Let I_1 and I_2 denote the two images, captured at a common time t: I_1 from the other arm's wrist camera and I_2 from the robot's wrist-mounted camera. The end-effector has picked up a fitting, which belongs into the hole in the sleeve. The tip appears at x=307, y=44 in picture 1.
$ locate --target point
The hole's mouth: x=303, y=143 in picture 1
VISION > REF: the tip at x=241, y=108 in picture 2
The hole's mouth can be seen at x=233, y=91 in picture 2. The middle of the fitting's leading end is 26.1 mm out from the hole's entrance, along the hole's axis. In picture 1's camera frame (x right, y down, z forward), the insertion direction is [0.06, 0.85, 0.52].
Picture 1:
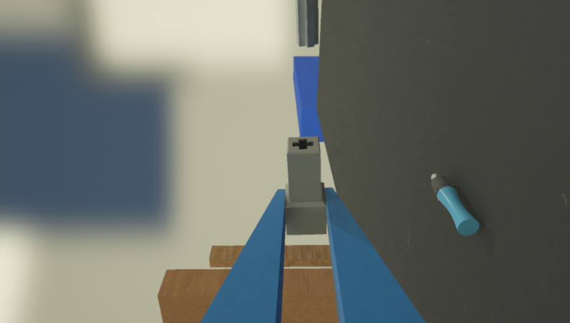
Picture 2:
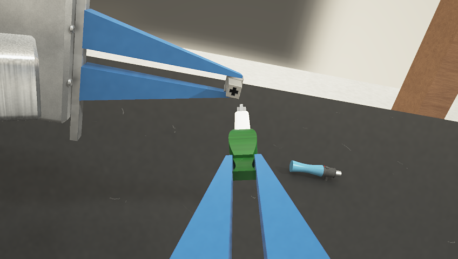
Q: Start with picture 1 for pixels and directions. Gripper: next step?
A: Turn the fitting 16° clockwise, as seen from its back end. Move the fitting 2.0 mm left and 4.9 mm to the near side. Then slide it straight in.
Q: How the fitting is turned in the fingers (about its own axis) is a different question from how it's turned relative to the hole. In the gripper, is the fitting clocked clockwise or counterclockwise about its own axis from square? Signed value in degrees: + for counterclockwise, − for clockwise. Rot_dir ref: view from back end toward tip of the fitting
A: 0
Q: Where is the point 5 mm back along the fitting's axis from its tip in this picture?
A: x=307, y=24
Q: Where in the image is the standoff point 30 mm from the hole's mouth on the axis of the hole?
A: x=299, y=34
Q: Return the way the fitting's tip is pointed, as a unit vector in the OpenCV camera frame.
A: [0.05, 0.84, 0.54]
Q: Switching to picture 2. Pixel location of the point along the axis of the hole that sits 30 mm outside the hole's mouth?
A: x=234, y=105
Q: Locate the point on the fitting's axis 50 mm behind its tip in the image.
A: x=242, y=142
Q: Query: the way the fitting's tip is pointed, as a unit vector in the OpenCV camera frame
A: [0.02, -0.37, 0.93]
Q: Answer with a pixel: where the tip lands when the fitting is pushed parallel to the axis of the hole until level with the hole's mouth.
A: x=240, y=96
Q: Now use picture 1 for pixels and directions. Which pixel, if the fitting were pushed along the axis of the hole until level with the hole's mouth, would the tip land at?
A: x=310, y=135
